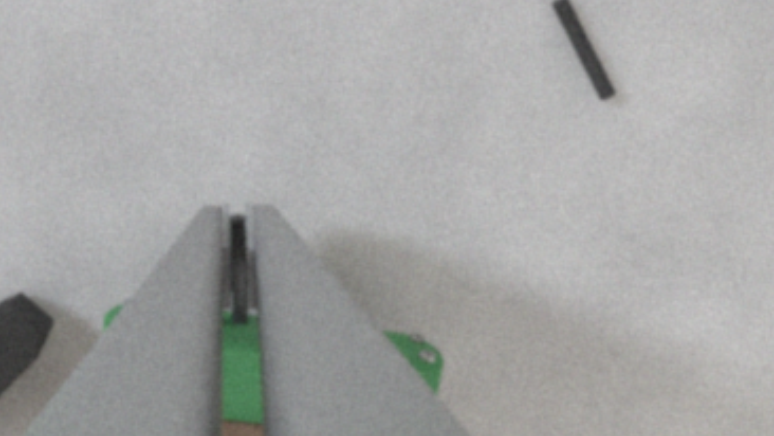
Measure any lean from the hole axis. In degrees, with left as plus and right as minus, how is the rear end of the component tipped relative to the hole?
+8.4°
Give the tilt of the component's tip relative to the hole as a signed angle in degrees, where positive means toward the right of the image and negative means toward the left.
+8.4°
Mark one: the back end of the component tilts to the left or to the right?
left
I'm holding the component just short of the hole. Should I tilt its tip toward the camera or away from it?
Toward the camera.
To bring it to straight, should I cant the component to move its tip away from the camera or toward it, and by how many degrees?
Tip toward the camera, 8.8°
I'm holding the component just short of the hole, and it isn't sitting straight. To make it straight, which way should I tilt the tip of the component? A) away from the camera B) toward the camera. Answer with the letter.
B
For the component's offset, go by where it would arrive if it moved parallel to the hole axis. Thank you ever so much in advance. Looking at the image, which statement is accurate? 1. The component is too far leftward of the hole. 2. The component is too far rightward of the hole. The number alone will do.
2
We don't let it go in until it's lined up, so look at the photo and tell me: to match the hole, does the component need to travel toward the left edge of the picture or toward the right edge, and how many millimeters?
Toward the left edge, 3.0 mm
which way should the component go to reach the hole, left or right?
left
